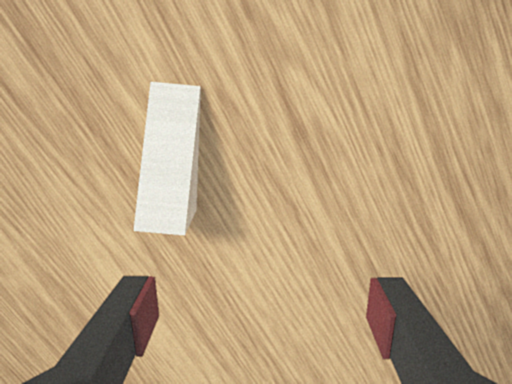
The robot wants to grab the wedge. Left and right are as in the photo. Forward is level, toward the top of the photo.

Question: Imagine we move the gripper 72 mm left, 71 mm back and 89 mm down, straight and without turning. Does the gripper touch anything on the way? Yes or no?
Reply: No

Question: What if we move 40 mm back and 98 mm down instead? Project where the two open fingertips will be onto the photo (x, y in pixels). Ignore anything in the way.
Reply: (207, 253) and (316, 254)

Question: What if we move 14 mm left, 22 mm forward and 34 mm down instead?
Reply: (142, 196) and (313, 196)

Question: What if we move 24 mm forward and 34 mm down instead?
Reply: (176, 191) and (349, 191)

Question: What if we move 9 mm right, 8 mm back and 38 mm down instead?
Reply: (204, 258) and (361, 259)
